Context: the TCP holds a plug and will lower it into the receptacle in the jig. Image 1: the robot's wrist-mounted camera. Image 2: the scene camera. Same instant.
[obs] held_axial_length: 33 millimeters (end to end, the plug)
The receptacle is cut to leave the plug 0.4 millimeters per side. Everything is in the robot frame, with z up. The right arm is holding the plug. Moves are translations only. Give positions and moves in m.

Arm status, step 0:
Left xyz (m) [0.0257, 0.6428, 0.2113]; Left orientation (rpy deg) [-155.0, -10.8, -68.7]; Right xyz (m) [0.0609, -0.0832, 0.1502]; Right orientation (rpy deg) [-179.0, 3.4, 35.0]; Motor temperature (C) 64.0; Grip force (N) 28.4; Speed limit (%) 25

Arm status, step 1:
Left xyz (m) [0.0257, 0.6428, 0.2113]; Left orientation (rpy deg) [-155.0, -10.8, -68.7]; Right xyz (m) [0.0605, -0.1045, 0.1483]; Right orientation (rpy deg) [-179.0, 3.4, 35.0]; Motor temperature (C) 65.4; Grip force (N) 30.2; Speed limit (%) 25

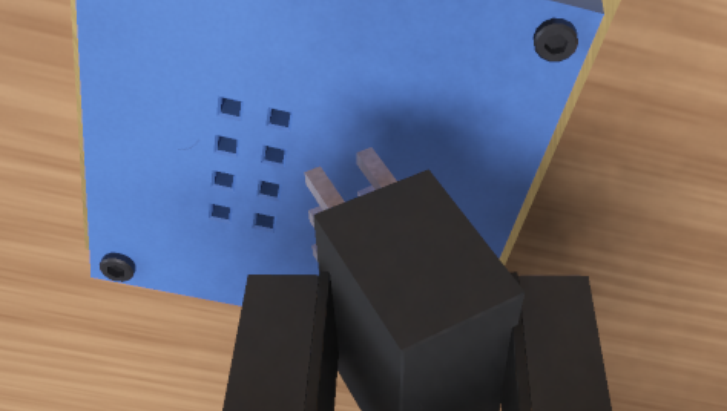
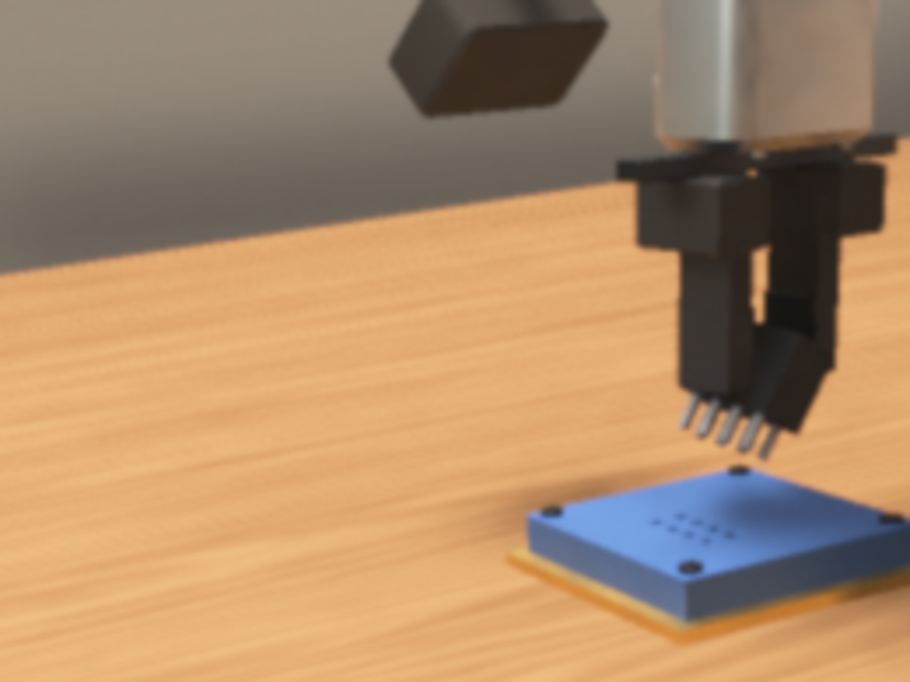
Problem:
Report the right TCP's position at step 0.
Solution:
[0.0609, -0.0832, 0.1502]

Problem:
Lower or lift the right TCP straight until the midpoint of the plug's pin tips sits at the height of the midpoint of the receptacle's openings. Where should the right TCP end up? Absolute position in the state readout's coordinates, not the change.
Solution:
[0.0605, -0.1045, 0.1297]

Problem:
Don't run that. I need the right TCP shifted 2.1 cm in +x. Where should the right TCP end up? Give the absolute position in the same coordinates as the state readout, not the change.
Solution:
[0.0815, -0.1045, 0.1483]

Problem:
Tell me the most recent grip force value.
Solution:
30.2 N
